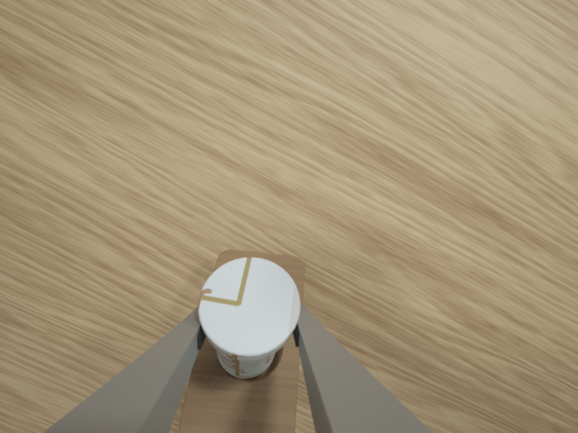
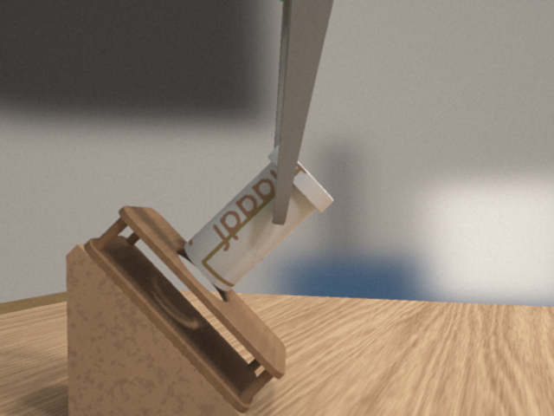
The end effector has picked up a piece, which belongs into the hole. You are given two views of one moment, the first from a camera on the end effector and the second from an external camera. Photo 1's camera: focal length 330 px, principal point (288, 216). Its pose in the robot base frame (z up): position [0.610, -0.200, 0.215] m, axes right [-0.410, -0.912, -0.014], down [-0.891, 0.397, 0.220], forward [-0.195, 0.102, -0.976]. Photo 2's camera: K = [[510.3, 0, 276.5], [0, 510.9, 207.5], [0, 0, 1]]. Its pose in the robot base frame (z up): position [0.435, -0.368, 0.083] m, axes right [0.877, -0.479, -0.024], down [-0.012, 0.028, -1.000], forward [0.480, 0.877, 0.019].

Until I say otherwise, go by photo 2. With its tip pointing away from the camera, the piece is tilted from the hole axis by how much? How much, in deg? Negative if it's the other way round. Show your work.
If it were straight, the piece would be seen about 79° from end-on
It's seen about 76° from end-on
Its back end leans 79 - 76 = 3° towards the camera, so its tip points away from the camera
Answer: +3
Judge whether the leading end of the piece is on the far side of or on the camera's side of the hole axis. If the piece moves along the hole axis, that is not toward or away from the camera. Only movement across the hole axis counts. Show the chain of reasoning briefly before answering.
Photo 2: tip at (207, 267), hole at (203, 274)
Photo 1: tip at (246, 346), hole at (250, 345)
Let g be the gap along the axis, d the offset away from photo 2's camera, and s the offset downward in photo 2
s ≈ -1.3 mm
In photo 2 it looks 3.7 mm out along the axis: 0.98 g + 0.2 d = 3.7
In photo 1 it looks -2.0 mm across the axis (right is positive): -0.98 d + 0.22 s = -2.0
Solving: g = 3.4 mm, d = 1.7 mm
Answer: Far side
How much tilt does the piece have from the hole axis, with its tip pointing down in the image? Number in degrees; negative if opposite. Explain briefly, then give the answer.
Tip at (207, 267)
50 mm back along its center line: (281, 196)
If it were straight, that would be at (281, 195)
The difference has a component of 1.1 px down in the image
At about 2.07 px/mm, that's 1.1 / 2.07 = 0.5 mm
Its back end leans asin(0.5 / 50) = 1° that way, so its tip points up in the image
Answer: -1
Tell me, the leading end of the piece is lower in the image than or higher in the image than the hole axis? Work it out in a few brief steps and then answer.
Tip at (207, 267), hole at (203, 274)
Gap along the axis ≈ 3.4 mm
Pushed straight in, it lands at (202, 272)
Its miss has a component of 2.6 px up in the image
Scale that way ≈ 2.07 px/mm
Offset = 2.6 / 2.07 = 1.3 mm
Answer: Higher
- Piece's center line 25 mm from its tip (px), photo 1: (247, 333)
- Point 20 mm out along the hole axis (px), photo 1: (249, 335)
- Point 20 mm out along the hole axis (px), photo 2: (233, 245)
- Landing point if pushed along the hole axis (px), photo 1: (246, 347)
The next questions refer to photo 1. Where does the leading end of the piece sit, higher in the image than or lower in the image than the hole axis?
Lower
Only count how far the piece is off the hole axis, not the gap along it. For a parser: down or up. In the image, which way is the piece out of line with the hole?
down
